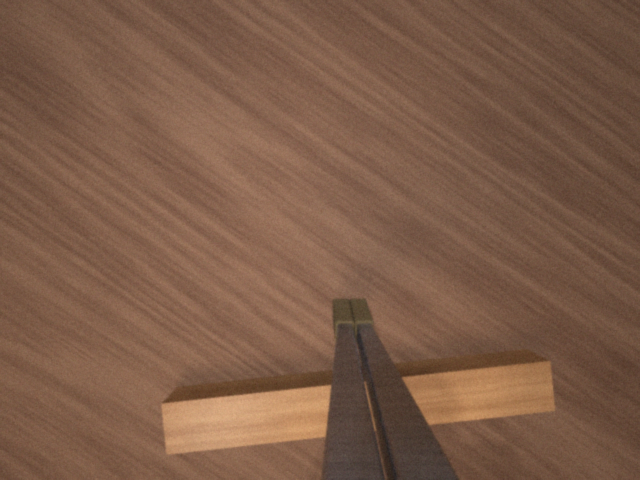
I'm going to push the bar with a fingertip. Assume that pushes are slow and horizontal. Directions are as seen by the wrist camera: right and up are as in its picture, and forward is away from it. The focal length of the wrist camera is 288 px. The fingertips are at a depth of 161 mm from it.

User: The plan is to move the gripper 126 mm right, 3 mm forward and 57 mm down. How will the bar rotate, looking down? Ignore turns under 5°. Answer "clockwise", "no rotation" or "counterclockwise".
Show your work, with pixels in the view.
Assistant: The push goes from (348, 308) to (570, 407).
In the view, it goes mostly right.
The center of mass is at (358, 398). Projected to the push's height, it's at (359, 402).
The push's line passes above the center of mass.
Pushing right, above the center of mass, turns it clockwise.
Answer: clockwise
